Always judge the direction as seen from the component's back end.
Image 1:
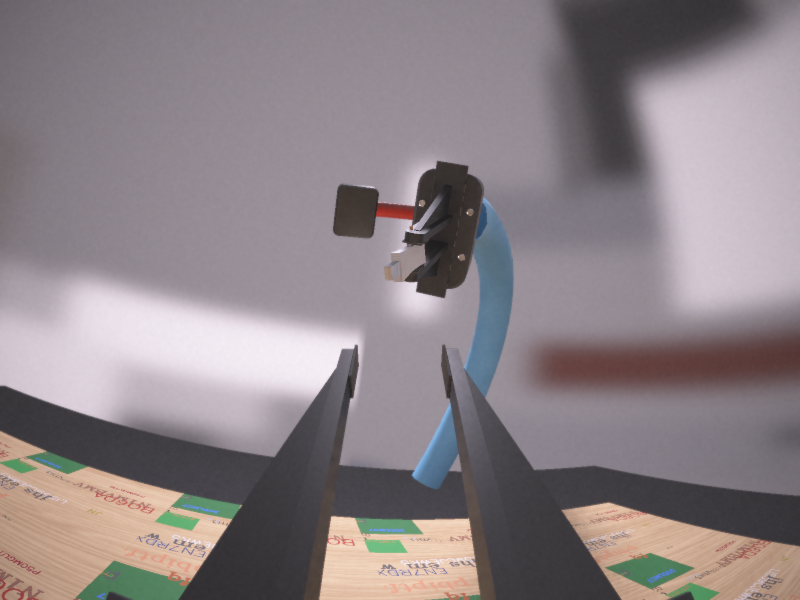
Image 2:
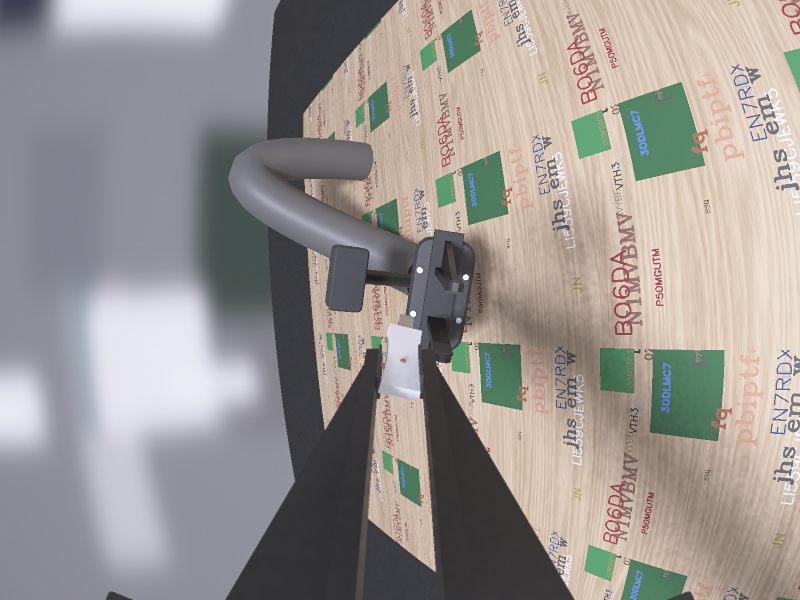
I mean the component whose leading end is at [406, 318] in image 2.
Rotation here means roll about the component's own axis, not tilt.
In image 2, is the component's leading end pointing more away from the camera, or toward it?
Away
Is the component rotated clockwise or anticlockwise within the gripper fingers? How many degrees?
Clockwise, 14 deg
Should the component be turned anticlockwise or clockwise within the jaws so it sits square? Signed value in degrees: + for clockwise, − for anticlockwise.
-14
